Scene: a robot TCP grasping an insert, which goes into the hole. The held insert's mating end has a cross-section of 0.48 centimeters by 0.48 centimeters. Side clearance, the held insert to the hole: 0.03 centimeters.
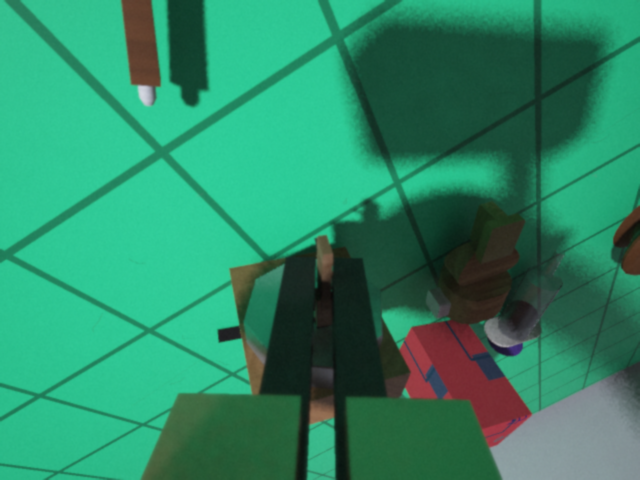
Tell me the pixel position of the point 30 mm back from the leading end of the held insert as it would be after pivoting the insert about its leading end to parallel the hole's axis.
(328, 250)

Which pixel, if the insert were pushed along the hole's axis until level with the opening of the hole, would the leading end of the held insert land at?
(322, 320)

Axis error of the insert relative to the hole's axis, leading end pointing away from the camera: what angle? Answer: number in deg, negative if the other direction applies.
2

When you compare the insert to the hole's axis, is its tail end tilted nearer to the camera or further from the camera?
Nearer

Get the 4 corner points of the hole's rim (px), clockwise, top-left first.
(311, 315), (327, 311), (333, 325), (316, 329)

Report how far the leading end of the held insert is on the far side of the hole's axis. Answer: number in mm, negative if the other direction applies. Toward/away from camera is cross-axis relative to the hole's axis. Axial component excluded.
0

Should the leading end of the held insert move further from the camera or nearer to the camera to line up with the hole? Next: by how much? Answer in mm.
0 mm

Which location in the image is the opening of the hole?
(322, 320)

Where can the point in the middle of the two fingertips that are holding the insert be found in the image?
(323, 276)

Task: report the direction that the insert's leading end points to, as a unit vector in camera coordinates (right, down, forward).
[-0.01, 0.72, 0.70]

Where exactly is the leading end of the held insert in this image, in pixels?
(322, 319)

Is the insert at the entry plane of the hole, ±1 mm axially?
Yes

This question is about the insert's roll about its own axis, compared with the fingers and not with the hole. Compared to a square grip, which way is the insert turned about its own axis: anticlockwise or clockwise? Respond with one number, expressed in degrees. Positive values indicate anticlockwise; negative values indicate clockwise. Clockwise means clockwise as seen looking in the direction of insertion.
12

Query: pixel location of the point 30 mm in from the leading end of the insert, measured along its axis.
(324, 253)

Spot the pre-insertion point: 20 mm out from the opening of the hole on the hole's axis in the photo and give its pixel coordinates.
(325, 277)
